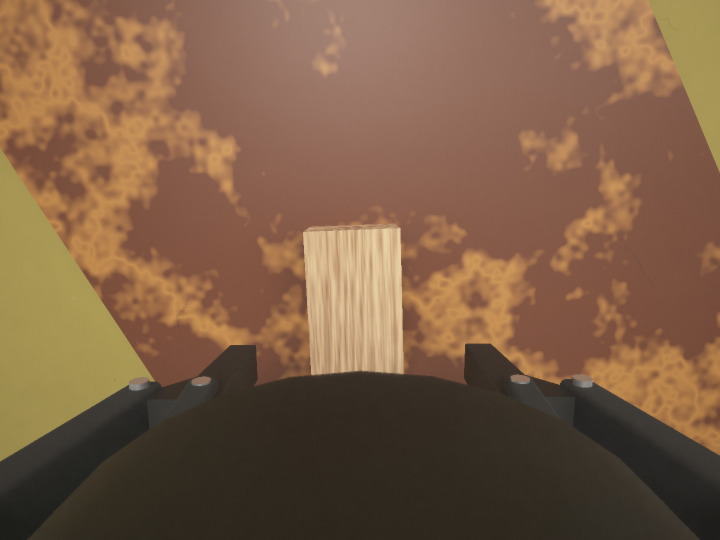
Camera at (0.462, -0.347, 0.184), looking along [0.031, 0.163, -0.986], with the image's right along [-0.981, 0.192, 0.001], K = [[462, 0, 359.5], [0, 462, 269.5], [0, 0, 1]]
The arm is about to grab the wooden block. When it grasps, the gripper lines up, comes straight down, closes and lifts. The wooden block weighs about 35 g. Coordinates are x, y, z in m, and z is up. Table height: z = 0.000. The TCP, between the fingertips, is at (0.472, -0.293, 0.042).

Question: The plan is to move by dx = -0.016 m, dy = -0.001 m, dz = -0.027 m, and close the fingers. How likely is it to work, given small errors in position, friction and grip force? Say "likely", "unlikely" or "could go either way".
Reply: could go either way

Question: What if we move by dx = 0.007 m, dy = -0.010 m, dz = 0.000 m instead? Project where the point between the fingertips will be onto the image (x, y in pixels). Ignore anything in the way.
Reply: (332, 337)

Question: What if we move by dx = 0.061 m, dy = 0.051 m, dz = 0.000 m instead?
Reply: (215, 532)

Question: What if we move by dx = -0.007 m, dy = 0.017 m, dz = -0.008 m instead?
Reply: (390, 397)
